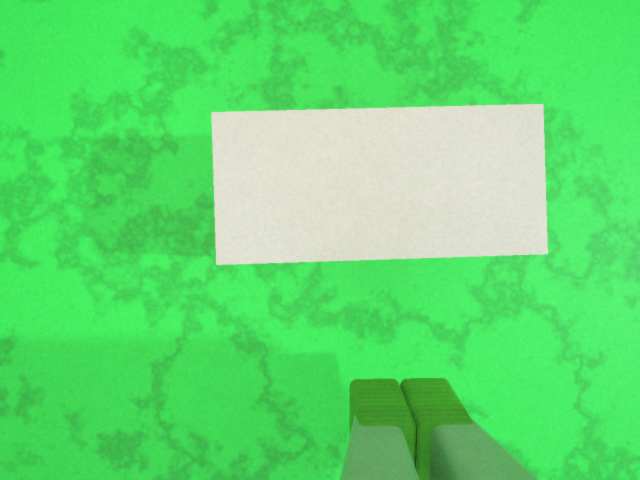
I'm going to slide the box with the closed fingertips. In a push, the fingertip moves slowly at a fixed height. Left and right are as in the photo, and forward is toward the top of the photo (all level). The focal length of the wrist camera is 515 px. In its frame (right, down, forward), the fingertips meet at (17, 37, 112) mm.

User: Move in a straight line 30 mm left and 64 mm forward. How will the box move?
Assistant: It slides, and turns clockwise by about 45° (seen from above).

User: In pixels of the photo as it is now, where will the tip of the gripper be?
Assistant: (259, 115)

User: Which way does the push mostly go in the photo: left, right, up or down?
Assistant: up
